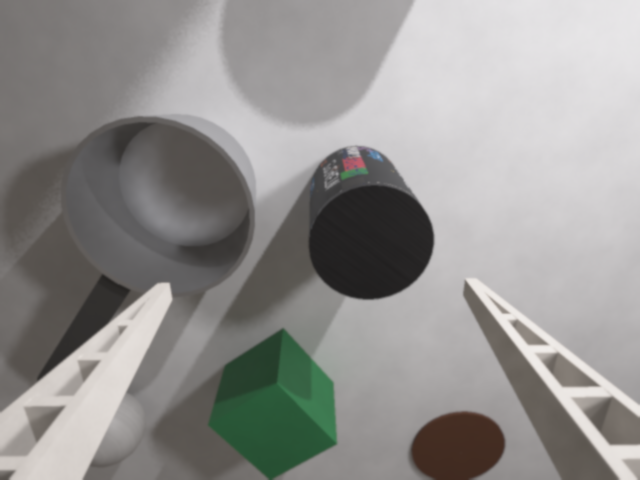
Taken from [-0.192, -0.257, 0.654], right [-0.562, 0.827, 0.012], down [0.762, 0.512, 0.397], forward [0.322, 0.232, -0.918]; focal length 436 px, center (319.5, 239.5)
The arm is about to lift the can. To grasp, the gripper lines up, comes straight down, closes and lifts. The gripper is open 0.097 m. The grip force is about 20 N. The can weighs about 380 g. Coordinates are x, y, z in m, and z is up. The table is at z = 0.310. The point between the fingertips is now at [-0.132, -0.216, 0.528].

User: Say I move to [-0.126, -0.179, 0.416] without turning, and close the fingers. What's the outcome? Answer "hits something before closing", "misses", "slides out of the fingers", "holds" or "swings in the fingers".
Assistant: holds

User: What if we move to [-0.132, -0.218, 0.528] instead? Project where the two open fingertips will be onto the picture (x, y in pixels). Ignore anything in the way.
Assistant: [164, 288] and [458, 283]

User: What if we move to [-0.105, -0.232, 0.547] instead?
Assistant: [60, 362] and [382, 357]

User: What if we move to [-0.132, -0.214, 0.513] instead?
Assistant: [188, 273] and [455, 269]

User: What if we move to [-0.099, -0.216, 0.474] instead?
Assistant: [172, 285] and [380, 282]

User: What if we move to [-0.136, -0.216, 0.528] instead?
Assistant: [175, 283] and [471, 278]

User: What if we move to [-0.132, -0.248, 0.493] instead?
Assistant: [122, 205] and [373, 201]

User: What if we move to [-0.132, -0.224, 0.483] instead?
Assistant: [186, 228] and [416, 225]
